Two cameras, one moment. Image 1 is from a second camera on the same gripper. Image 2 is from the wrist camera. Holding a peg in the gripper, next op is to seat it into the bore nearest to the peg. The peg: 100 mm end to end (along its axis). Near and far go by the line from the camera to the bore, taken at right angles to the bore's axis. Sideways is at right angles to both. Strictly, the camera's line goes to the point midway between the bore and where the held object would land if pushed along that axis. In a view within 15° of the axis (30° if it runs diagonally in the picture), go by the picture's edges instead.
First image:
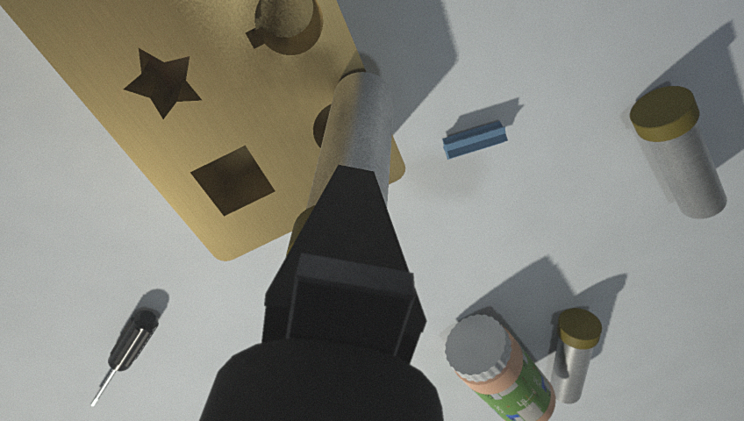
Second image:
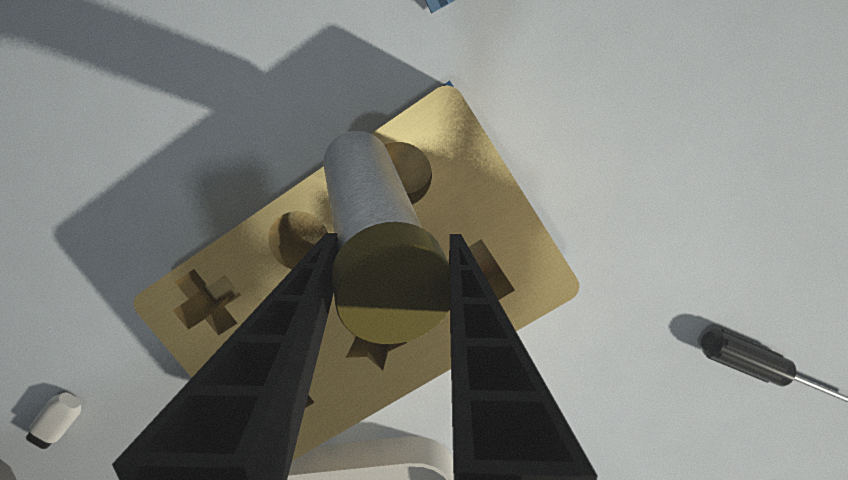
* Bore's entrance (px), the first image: (342, 129)
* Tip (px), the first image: (363, 99)
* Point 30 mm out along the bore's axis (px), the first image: (354, 156)
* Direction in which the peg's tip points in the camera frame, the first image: [0.07, -0.70, 0.71]
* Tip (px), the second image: (356, 162)
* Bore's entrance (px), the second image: (399, 175)
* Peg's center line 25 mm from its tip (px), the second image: (363, 185)
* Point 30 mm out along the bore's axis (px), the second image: (393, 186)
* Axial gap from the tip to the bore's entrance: 5 mm
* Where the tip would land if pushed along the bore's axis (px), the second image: (358, 160)
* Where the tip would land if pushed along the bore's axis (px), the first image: (361, 95)
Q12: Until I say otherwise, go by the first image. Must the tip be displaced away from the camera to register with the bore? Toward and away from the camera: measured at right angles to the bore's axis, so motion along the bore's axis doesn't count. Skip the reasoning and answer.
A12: Yes
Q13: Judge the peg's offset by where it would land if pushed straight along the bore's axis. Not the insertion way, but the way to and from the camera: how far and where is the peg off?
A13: 11 mm too close to the camera
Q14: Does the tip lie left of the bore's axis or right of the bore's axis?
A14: Right
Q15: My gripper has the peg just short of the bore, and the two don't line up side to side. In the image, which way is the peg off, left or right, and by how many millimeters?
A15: Right, 16 mm
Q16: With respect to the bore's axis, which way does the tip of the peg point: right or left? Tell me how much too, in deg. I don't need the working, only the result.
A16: 20.4° right
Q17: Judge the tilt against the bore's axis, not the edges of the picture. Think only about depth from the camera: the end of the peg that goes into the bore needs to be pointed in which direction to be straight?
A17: Away from the camera
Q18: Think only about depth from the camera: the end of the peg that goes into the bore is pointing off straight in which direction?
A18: Toward the camera
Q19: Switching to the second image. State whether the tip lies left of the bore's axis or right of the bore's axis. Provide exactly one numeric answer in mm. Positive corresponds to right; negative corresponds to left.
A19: -18
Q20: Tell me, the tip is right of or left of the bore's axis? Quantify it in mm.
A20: 18 mm left
